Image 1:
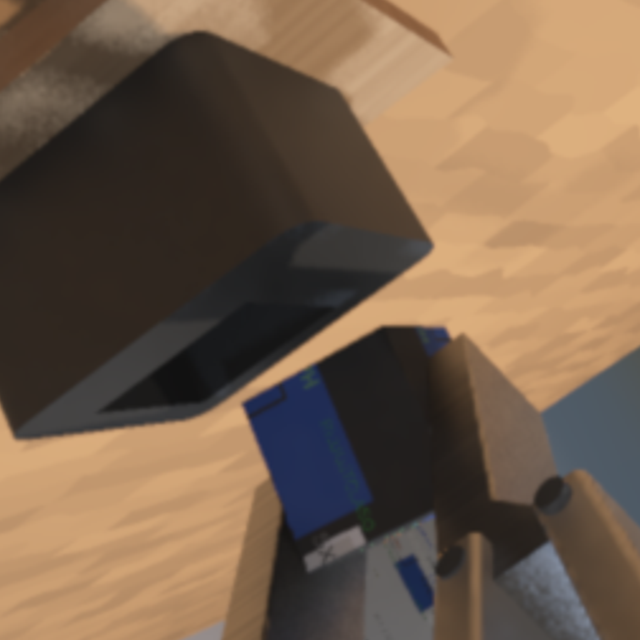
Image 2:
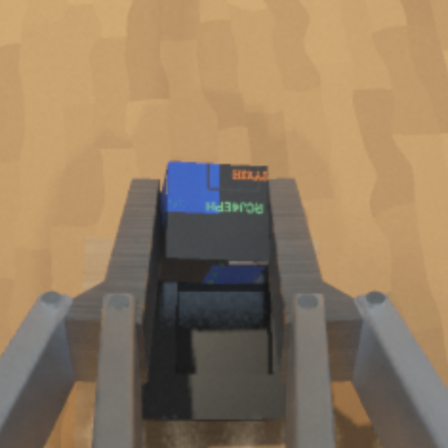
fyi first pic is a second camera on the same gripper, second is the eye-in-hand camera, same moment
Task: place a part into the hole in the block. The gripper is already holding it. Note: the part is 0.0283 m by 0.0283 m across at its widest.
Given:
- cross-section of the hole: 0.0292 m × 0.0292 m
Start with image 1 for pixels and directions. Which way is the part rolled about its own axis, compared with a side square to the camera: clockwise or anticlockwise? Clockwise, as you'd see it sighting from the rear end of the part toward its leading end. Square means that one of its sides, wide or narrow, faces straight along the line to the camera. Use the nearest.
Anticlockwise
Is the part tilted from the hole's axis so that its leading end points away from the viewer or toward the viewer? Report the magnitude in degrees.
Toward, 2 degrees
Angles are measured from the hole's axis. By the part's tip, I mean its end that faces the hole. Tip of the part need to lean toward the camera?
No
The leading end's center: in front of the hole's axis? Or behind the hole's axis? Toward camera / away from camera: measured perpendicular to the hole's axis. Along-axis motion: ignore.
Behind
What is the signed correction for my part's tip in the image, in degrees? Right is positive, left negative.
-6°
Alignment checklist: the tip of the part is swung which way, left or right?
right
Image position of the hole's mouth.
[222, 357]
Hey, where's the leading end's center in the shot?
[347, 362]
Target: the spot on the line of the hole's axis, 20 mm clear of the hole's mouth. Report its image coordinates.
[283, 474]
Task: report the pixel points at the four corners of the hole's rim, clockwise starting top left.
[94, 413], [246, 302], [337, 306], [203, 402]
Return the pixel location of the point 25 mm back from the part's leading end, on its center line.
[407, 501]
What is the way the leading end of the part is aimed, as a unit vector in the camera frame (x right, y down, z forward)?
[-0.41, -0.85, 0.32]
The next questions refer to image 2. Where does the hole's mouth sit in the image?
[224, 328]
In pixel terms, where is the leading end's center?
[204, 239]
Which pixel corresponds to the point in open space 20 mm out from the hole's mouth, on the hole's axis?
[228, 317]
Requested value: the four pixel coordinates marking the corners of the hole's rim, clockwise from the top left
[177, 282], [270, 283], [273, 374], [175, 374]
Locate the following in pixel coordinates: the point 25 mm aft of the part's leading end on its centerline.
[216, 214]
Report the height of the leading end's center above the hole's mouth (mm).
5.5 mm
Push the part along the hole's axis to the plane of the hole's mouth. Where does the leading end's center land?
[204, 244]
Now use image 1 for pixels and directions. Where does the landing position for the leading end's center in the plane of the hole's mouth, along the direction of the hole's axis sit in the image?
[332, 334]
